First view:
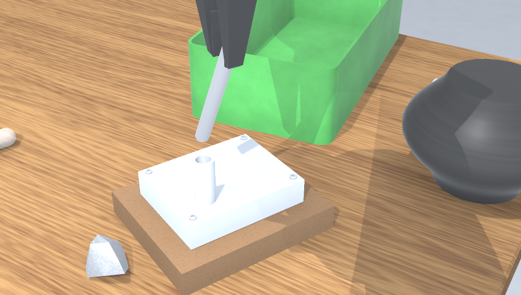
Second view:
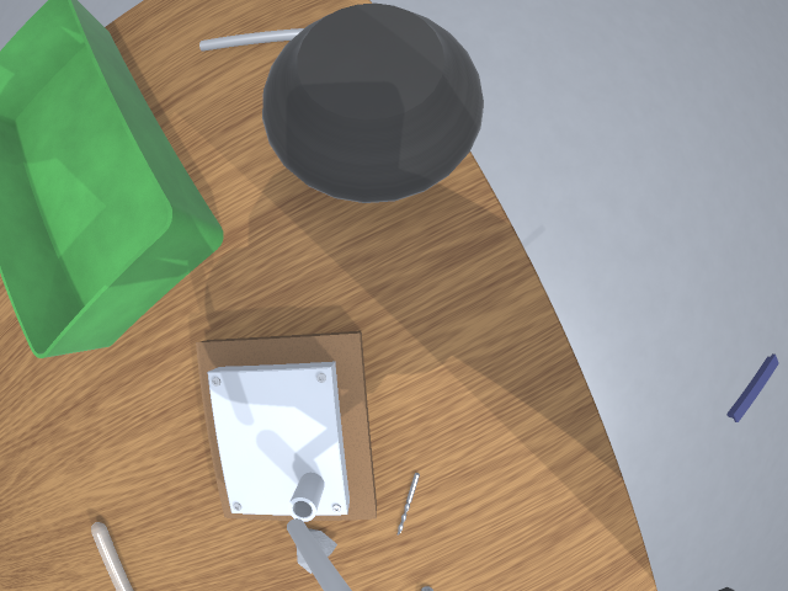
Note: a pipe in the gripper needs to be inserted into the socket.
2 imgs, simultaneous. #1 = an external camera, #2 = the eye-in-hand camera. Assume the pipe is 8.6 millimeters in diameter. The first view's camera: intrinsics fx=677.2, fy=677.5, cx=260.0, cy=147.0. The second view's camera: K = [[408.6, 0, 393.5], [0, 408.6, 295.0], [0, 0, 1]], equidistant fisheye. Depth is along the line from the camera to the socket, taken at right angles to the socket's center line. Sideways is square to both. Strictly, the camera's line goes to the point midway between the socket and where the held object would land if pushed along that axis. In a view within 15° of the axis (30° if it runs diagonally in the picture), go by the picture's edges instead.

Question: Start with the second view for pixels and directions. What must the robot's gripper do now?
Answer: Swing the pipe's back end 25.2° to the left and 11.4° further from the camera, pivoting on its tip. Then guide it straight in.

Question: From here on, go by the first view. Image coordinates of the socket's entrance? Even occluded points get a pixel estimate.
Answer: (203, 158)

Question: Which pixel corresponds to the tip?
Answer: (202, 136)

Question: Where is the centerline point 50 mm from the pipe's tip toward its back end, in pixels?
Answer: (218, 85)

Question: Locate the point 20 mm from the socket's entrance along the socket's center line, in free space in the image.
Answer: (201, 131)

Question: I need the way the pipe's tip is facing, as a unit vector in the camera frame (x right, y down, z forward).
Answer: [-0.25, 0.54, 0.81]

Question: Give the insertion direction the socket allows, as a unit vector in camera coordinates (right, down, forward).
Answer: [0.00, 0.84, 0.54]

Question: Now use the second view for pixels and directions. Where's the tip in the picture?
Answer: (295, 526)

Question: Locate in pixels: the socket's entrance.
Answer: (302, 509)

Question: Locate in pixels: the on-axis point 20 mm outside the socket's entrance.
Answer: (294, 530)

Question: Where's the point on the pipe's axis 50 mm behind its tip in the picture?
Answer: (336, 589)

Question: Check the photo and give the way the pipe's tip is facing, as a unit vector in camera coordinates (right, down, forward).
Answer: [-0.48, 0.02, 0.87]

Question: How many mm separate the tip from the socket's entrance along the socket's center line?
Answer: 16.6 mm

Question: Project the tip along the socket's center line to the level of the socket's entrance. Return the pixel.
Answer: (302, 509)

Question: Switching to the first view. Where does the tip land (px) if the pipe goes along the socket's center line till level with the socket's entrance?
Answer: (203, 158)
